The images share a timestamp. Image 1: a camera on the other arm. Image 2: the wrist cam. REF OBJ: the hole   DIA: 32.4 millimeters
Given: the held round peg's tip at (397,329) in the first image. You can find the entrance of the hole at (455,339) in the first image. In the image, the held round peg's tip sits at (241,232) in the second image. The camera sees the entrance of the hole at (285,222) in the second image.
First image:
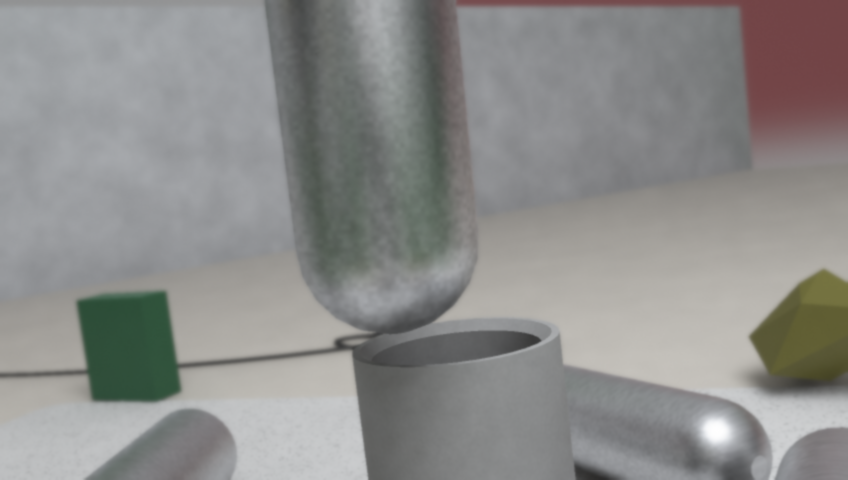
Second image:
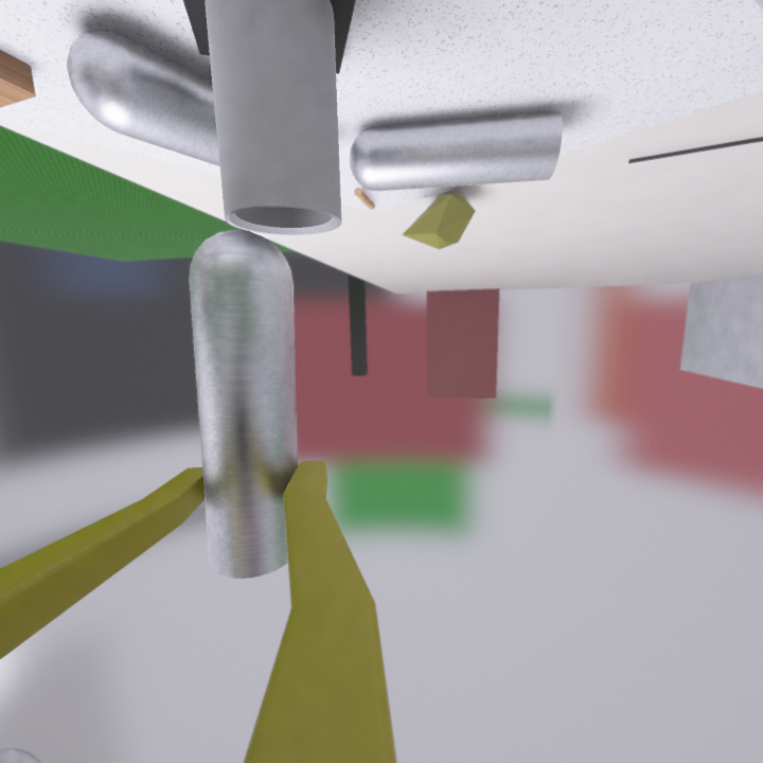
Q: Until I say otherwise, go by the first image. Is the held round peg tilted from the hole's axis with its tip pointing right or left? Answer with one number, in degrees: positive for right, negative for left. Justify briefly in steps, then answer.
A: Tip at (397,329)
50 mm back along its center line: (364,30)
If it were straight, that would be at (360,32)
The difference has a component of 4.2 px right
At about 6.12 px/mm, that's 4.2 / 6.12 = 0.7 mm
Its tail end leans asin(0.7 / 50) = 1° that way, so its tip points left
=> -1
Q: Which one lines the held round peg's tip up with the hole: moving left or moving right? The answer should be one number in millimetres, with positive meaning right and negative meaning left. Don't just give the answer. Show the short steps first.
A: Tip at (397,329), hole at (455,339)
Gap along the axis ≈ 6.3 mm
Pushed straight in, it lands at (402,365)
Its miss has a component of 55.6 px left
Scale that way ≈ 5.56 px/mm
Offset = 55.6 / 5.56 = 10.0 mm
=> +10.0
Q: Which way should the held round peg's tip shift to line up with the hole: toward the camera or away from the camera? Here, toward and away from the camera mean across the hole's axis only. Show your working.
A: The first image: tip at (397,329), hole at (455,339)
The second image: tip at (241,232), hole at (285,222)
Let g be the gap along the axis, d the offset away from the first image's camera, and s the offset to the right in the first image
s ≈ -10.0 mm
In the first image it looks 2.8 mm out along the axis: 0.98 g + 0.21 d + 0.01 s = 2.8
In the second image it looks -13.5 mm across the axis (right is positive): 0.98 d - 0.17 s = -13.5
Solving: g = 6.3 mm, d = -15.5 mm
=> Away
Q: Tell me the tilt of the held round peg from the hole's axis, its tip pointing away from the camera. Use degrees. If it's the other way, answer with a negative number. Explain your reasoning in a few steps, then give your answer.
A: Tip at (397,329)
50 mm back along its center line: (364,30)
If it were straight, that would be at (360,32)
The difference has a component of 1.7 px toward the camera
At about 0.95 px/mm, that's 1.7 / 0.95 = 1.8 mm
Its tail end leans asin(1.8 / 50) = 2° that way, so its tip points away from the camera
=> +2
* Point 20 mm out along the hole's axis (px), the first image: (442,234)
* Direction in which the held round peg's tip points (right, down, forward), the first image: [0.10, 0.99, 0.14]
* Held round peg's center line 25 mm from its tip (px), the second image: (245,313)
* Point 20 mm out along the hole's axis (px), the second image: (289,281)
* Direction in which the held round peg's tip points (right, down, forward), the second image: [0.02, -0.99, -0.17]
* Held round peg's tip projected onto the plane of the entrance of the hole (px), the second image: (239,210)
